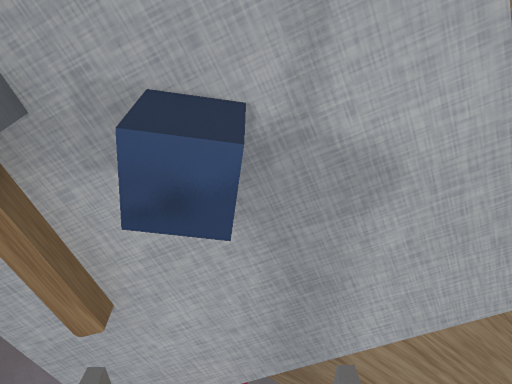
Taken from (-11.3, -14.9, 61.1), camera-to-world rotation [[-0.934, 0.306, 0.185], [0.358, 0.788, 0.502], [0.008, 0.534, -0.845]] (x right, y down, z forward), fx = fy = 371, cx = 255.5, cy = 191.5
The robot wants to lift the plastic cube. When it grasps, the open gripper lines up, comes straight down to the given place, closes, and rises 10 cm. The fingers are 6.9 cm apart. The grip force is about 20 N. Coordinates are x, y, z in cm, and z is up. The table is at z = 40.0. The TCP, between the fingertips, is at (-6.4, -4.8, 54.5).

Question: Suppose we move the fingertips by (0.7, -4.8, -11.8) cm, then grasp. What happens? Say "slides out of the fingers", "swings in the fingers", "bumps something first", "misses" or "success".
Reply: success

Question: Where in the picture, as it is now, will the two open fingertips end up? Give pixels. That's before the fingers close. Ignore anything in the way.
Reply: (121, 117) and (254, 116)

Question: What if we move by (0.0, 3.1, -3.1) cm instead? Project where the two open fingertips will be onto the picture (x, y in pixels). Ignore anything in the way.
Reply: (175, 351) and (338, 350)

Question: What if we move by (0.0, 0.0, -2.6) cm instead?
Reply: (134, 315) and (320, 313)

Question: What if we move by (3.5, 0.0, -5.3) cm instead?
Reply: (81, 285) and (236, 284)

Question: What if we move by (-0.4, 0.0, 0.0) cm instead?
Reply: (122, 380) and (346, 379)
